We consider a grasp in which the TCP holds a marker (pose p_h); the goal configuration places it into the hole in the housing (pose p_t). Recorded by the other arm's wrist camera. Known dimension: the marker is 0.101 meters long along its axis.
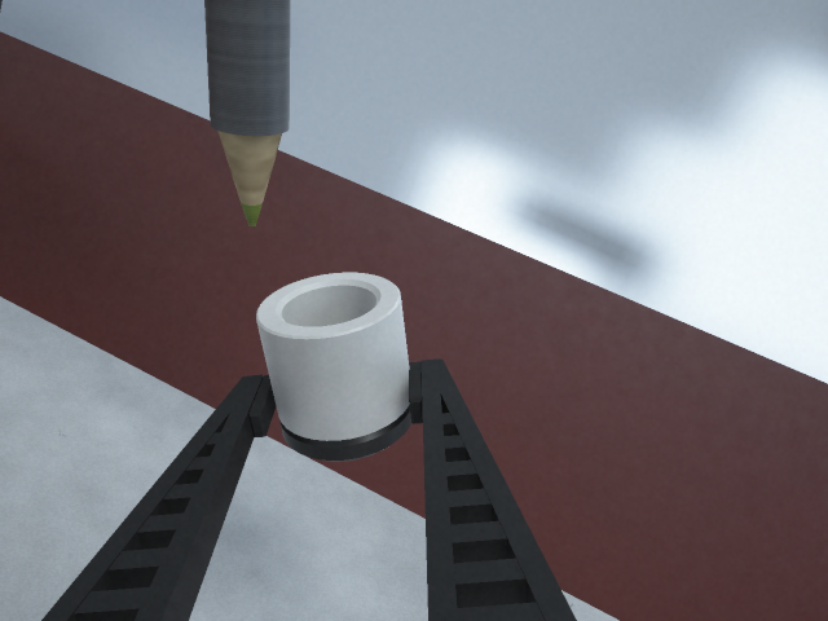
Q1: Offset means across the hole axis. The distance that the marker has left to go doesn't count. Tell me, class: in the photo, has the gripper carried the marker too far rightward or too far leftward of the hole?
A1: It has carried it too far leftward.
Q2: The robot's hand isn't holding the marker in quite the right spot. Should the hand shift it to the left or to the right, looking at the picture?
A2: It should shift it to the right.
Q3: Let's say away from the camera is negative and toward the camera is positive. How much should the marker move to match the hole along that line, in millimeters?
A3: +44 mm
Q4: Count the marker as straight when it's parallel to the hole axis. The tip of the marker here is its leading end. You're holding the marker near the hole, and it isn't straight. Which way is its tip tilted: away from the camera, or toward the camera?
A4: away
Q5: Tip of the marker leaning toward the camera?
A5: No
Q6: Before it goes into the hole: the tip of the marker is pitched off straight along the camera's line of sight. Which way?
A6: Away from the lens
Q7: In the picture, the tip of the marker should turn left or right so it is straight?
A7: right
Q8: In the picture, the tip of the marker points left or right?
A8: left
